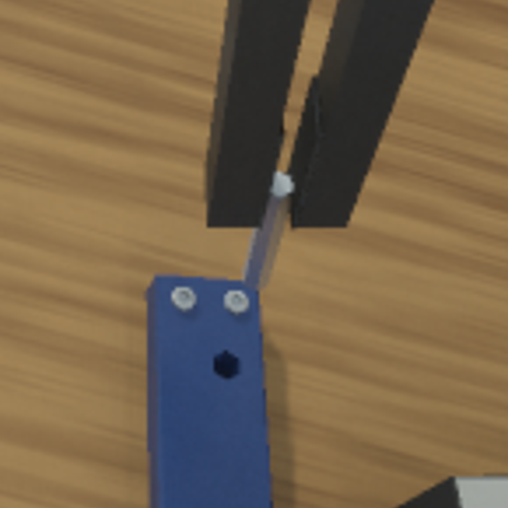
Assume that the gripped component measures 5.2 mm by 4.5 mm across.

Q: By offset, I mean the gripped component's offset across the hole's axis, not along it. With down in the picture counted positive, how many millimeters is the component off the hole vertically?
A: -10.2 mm
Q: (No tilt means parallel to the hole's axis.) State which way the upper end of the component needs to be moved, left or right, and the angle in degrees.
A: Right, 10 degrees
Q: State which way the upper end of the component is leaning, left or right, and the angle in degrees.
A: Left, 10 degrees
